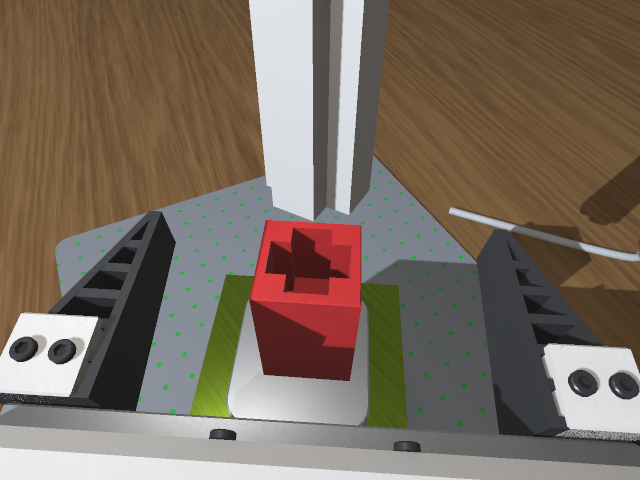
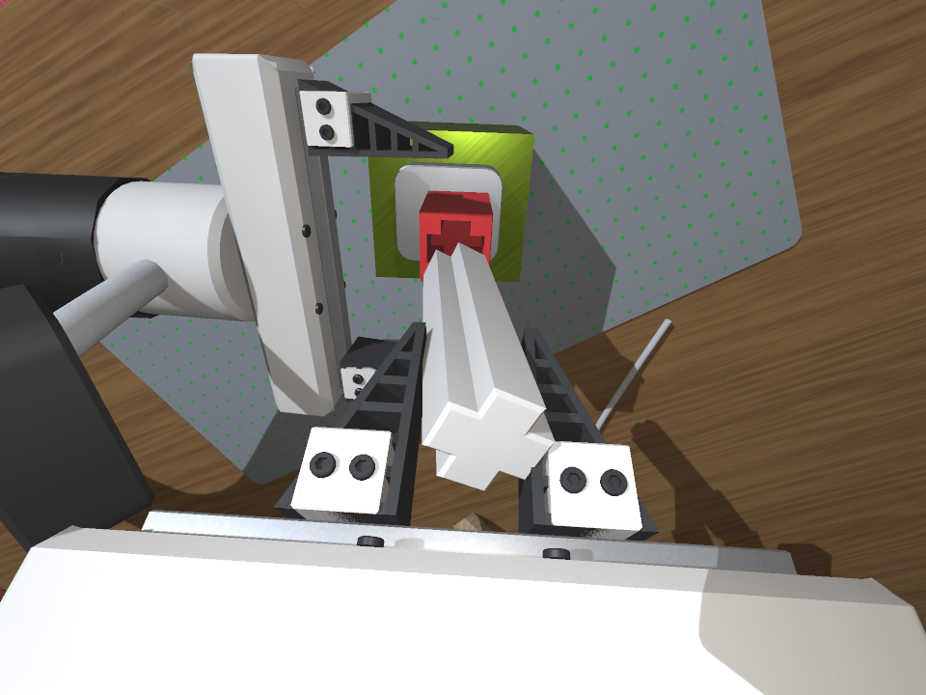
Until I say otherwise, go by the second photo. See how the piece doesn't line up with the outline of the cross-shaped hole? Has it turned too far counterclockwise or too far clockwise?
clockwise

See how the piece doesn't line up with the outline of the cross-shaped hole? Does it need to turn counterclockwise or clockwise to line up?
counterclockwise

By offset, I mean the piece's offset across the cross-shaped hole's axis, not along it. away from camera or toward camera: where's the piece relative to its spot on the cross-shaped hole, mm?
away from camera, 2.1 mm

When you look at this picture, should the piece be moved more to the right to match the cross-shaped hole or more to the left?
left

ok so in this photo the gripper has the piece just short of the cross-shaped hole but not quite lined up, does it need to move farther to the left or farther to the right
farther to the left

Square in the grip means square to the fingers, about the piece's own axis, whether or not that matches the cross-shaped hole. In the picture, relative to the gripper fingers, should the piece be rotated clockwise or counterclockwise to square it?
It should be rotated counterclockwise.

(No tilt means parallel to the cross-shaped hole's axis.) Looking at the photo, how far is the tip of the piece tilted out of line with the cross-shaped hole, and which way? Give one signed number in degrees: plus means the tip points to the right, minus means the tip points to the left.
-5°

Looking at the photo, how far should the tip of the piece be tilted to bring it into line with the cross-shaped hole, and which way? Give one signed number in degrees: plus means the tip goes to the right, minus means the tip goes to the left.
5°
